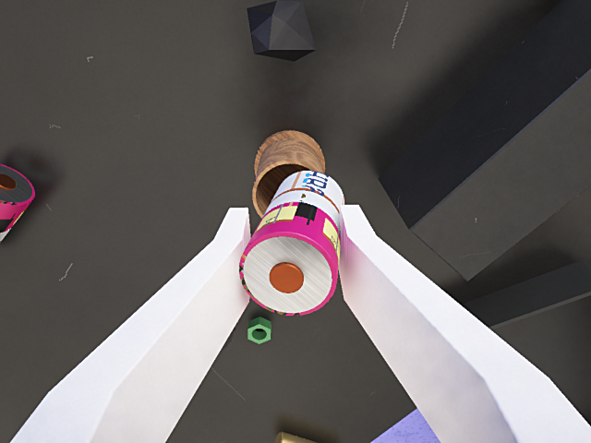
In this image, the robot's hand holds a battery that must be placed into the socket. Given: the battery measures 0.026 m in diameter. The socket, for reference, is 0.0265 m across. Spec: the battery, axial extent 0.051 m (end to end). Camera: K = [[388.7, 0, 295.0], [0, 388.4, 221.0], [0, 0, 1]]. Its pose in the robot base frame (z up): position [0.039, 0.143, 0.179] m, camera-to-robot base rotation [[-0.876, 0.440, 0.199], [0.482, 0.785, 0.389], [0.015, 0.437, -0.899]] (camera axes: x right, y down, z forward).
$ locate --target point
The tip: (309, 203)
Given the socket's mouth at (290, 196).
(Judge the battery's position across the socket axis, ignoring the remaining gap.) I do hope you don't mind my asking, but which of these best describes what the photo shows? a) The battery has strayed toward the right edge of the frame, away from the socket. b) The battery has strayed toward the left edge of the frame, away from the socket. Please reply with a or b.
a

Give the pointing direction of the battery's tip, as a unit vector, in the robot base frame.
[-0.14, 0.09, -0.99]

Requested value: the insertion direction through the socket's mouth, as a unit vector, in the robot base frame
[0.00, 0.00, -1.00]

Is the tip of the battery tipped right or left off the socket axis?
Right

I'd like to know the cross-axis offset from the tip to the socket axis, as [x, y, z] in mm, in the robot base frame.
[6.1, -4.3, 0.0]

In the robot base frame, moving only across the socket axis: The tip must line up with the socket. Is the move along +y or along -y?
-y
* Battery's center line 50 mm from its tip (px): (286, 276)
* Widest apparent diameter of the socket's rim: 69 px
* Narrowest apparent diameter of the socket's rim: 63 px
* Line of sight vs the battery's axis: 23.6°
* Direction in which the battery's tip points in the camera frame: [0.15, -0.42, 0.89]
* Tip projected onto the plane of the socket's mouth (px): (309, 198)
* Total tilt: 9.7°
